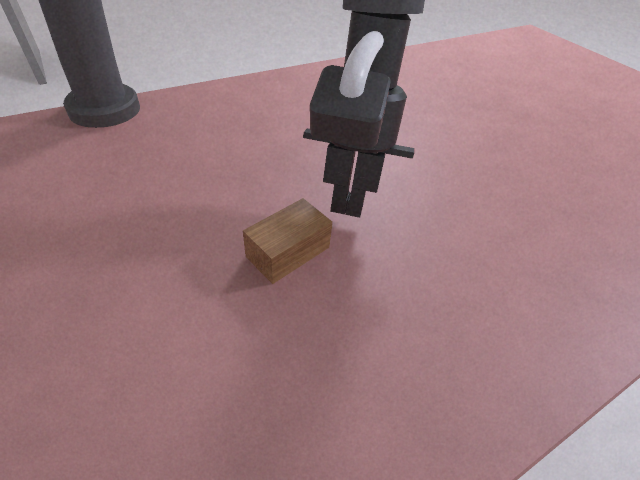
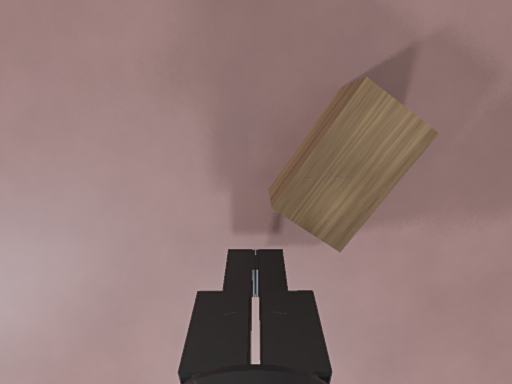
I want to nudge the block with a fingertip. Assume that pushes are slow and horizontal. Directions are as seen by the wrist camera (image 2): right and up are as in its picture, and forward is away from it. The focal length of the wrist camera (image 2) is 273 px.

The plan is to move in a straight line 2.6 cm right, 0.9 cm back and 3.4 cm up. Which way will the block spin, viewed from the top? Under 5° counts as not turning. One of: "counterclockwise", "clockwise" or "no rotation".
no rotation

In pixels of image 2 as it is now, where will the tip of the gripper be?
[302, 204]

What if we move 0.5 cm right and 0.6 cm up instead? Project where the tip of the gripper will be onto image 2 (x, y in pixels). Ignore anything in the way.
[264, 252]

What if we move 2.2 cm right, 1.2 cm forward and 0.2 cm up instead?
[290, 254]

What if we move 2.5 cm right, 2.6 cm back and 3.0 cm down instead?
[307, 338]

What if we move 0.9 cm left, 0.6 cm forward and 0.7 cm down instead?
[240, 272]
